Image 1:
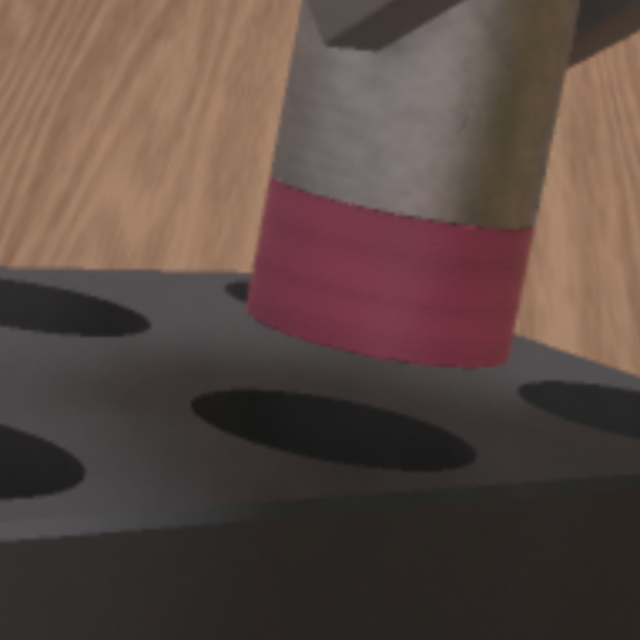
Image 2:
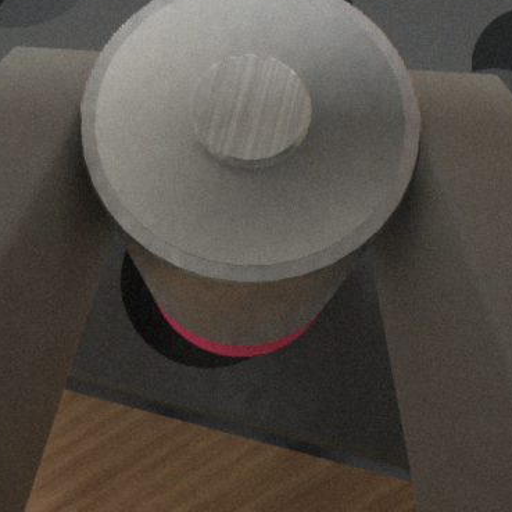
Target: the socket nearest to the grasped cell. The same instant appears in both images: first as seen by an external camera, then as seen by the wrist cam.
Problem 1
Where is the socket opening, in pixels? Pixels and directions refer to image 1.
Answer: (334, 428)

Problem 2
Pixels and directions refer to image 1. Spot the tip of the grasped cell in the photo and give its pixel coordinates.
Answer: (376, 335)

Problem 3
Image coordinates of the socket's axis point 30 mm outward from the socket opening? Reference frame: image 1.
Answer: (391, 119)

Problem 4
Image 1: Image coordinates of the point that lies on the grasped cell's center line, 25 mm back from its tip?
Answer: (425, 80)

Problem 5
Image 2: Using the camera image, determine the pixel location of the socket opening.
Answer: (209, 276)

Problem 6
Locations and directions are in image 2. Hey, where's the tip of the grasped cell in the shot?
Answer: (239, 264)

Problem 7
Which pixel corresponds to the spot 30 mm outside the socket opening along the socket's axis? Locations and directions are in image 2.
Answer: (202, 220)

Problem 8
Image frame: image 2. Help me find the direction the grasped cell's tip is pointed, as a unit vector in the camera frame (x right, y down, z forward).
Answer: [0.01, 0.34, 0.94]

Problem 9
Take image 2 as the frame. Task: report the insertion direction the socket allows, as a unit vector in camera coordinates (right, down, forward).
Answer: [0.01, 0.35, 0.94]

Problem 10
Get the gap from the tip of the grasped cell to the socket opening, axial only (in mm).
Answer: 9 mm

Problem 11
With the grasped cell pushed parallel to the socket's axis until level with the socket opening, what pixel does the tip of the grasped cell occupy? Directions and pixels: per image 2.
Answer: (239, 277)

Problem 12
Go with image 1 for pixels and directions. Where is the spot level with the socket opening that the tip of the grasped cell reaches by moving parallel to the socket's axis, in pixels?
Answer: (360, 424)

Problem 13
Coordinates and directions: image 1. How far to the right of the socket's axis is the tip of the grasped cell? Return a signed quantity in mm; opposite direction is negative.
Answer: +2

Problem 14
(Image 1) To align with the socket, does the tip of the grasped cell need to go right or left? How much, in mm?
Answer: left, 2 mm

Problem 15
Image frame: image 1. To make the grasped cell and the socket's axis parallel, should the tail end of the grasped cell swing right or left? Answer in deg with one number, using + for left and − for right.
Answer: 0

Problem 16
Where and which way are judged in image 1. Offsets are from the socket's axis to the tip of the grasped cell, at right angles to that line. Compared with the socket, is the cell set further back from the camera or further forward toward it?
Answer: Further back
